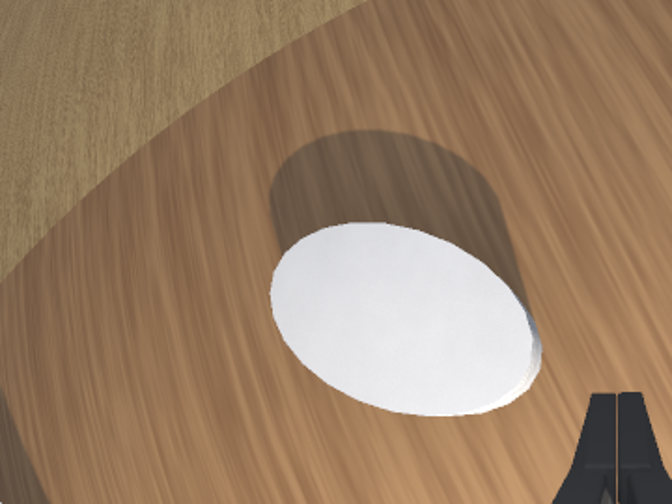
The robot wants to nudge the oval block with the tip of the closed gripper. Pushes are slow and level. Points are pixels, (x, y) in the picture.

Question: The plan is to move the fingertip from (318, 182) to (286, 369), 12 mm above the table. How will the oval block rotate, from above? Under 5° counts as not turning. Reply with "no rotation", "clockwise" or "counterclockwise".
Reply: counterclockwise
